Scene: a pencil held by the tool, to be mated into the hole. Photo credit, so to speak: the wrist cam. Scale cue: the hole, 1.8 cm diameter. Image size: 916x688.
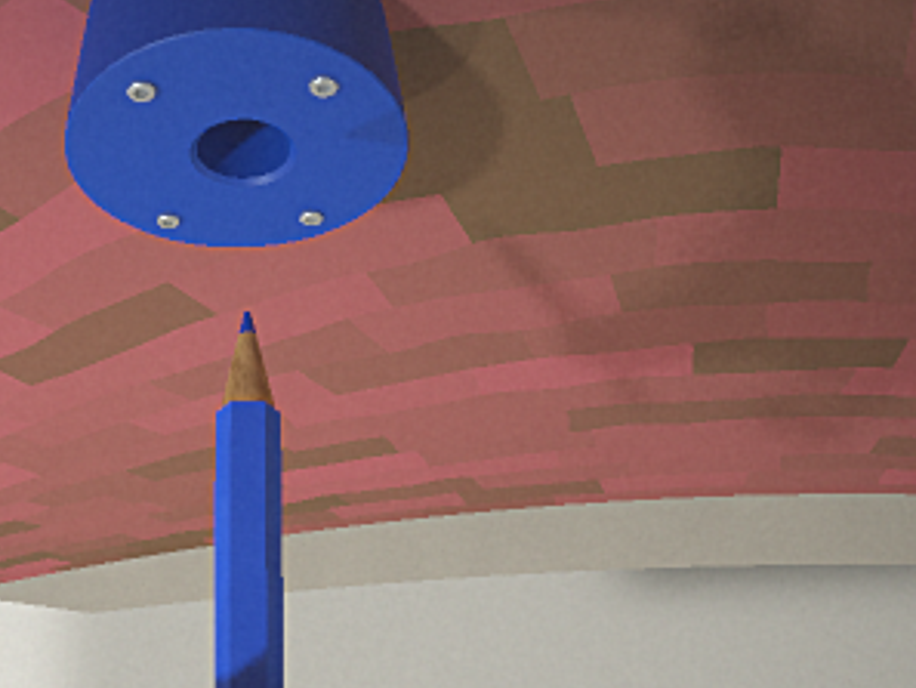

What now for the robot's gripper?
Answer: It's lined up and straight, so push it straight in.

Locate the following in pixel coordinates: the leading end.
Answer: (247, 312)

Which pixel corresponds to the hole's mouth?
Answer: (243, 154)

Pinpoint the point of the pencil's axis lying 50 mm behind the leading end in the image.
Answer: (248, 596)

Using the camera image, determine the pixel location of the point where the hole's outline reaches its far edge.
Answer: (243, 182)

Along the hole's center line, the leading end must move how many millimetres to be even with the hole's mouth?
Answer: 39.0 mm

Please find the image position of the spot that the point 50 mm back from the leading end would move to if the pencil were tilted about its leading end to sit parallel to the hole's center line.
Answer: (248, 596)

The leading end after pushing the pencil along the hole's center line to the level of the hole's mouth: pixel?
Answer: (246, 154)
